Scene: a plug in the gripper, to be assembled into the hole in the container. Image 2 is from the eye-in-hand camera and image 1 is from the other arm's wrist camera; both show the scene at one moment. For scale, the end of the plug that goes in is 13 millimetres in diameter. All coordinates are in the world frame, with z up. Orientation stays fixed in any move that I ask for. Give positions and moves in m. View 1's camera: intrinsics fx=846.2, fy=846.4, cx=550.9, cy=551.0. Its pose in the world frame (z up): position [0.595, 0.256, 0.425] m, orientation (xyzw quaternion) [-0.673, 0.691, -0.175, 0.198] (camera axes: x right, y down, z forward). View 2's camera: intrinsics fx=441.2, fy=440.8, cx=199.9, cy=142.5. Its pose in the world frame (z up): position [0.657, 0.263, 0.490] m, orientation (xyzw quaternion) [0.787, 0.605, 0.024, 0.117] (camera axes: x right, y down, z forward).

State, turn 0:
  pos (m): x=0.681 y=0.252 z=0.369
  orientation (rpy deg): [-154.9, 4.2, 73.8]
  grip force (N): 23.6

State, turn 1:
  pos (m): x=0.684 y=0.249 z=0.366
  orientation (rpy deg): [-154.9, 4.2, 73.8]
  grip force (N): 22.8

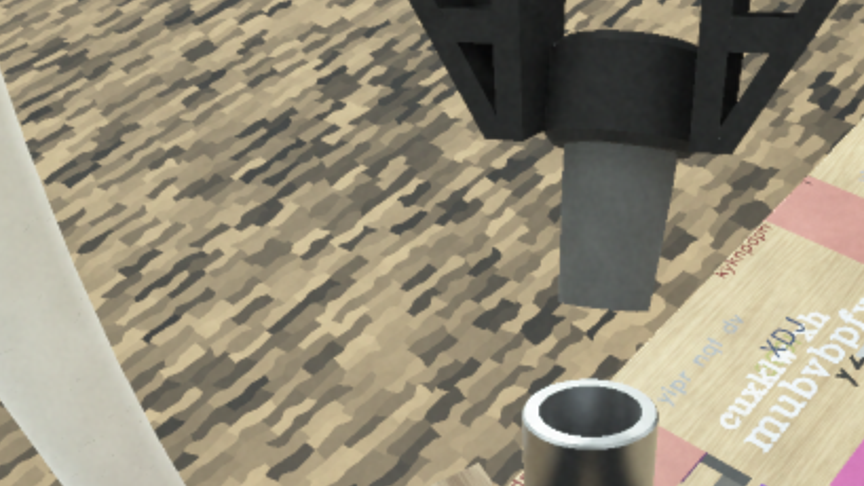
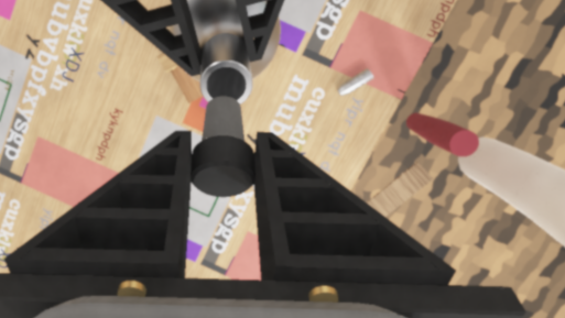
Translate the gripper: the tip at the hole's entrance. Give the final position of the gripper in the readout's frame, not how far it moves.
x=0.678 y=0.251 z=0.354
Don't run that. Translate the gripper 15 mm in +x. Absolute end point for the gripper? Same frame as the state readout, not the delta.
x=0.699 y=0.249 z=0.366
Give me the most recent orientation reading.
[-154.9, 4.2, 73.8]
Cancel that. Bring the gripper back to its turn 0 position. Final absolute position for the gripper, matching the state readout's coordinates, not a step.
x=0.681 y=0.252 z=0.369
